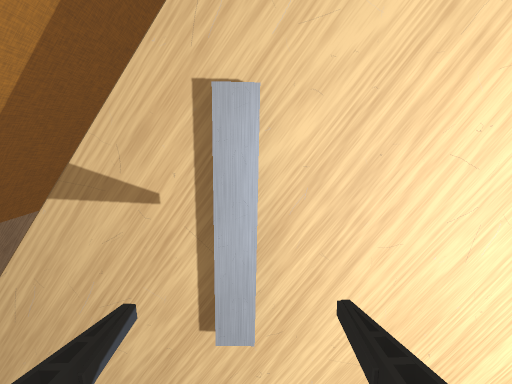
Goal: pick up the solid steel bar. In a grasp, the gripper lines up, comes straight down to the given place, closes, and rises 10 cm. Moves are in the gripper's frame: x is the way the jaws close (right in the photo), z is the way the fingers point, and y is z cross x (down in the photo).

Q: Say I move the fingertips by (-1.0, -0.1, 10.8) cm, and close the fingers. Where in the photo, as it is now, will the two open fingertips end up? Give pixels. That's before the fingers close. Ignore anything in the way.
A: (182, 229) and (286, 228)

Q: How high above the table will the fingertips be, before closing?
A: 2.5 cm

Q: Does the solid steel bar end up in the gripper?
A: No.

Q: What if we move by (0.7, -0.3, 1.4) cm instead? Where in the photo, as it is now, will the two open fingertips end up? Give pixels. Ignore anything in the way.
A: (163, 288) and (342, 285)

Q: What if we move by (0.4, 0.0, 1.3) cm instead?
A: (156, 294) and (336, 291)

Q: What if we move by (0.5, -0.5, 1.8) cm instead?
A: (160, 280) and (334, 277)
